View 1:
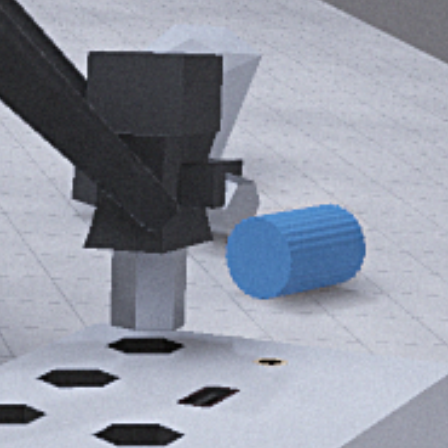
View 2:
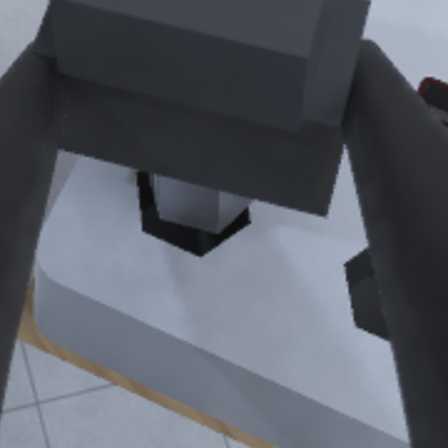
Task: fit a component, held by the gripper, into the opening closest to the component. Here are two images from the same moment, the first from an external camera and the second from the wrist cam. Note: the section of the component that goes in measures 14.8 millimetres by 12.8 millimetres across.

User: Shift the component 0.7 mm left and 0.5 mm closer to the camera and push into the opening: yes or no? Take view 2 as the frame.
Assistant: No. Tilt the component's back end 6° right, pivoting on its leading end. Turn it 7° clockwise, as seen from its back end. Then make that move, and slide it straight in.
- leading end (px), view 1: (147, 326)
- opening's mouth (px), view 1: (145, 345)
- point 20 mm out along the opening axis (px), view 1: (145, 243)
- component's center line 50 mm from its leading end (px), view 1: (156, 66)
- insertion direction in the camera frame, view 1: [0.01, 0.99, 0.12]
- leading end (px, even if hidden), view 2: (202, 182)
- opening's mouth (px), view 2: (193, 197)
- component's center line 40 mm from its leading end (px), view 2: (202, 13)
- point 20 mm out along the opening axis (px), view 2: (209, 127)
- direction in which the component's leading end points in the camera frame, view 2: [0.00, 0.61, 0.79]
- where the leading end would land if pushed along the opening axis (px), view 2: (199, 195)
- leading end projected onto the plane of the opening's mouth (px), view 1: (147, 346)
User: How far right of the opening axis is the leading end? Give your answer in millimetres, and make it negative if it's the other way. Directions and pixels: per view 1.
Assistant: 0.3
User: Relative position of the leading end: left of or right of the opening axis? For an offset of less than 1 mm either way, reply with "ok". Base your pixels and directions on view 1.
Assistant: ok
